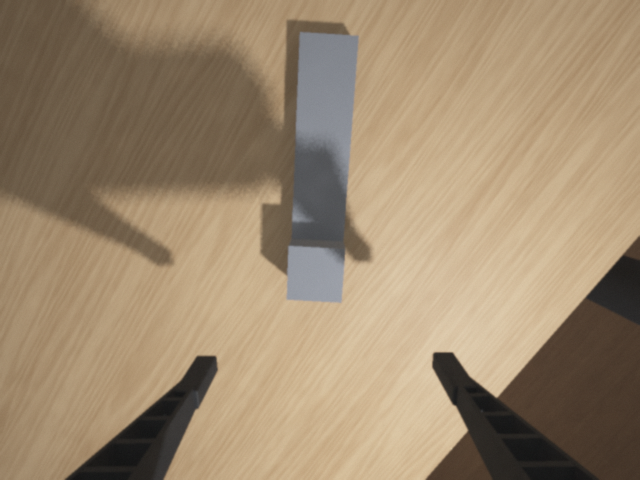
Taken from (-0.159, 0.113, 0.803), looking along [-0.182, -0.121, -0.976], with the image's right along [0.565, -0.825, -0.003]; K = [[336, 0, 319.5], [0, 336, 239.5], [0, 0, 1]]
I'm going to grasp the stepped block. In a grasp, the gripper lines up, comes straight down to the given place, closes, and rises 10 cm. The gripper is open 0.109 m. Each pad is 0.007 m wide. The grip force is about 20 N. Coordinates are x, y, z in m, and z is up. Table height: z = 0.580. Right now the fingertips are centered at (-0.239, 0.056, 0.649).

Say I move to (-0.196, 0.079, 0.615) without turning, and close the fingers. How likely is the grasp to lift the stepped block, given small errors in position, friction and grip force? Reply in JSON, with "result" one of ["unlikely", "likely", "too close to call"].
{"result": "too close to call"}

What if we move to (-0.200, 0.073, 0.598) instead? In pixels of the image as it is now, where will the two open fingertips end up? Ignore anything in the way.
(250, 258) and (423, 255)

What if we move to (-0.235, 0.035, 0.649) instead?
(256, 379) and (468, 376)

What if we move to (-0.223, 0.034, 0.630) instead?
(275, 342) and (468, 339)

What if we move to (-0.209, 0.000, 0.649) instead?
(341, 375) and (554, 372)

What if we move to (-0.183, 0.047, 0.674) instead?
(287, 309) and (555, 305)

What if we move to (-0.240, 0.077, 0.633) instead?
(192, 328) and (391, 325)

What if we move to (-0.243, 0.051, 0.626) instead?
(234, 350) and (422, 347)
